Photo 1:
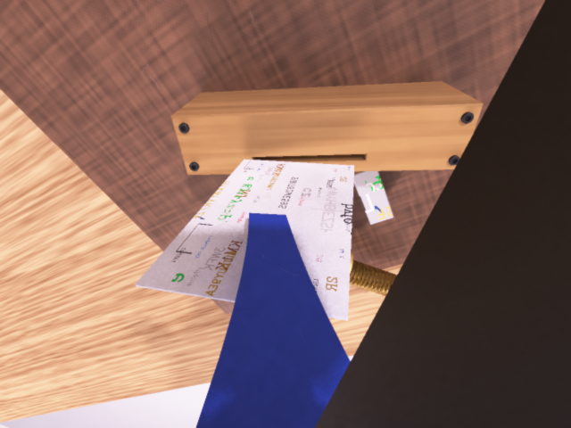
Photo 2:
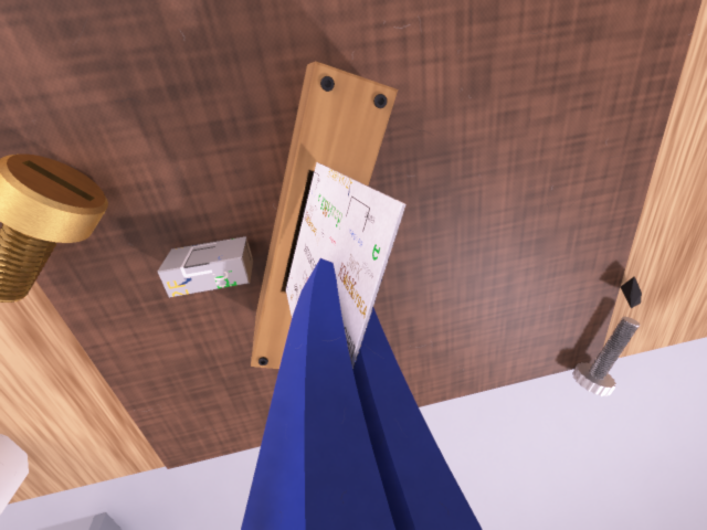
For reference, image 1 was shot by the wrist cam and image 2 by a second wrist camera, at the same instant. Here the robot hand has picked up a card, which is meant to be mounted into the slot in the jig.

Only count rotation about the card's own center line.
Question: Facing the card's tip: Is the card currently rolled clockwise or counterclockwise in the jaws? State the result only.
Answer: Clockwise
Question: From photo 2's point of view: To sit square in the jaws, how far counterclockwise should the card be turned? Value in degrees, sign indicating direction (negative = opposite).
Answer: -10
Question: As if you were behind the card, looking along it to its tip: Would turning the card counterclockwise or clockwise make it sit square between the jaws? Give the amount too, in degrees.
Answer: Clockwise, 10°
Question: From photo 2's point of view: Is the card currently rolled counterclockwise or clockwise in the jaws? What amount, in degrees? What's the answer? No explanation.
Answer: Counterclockwise, 10°
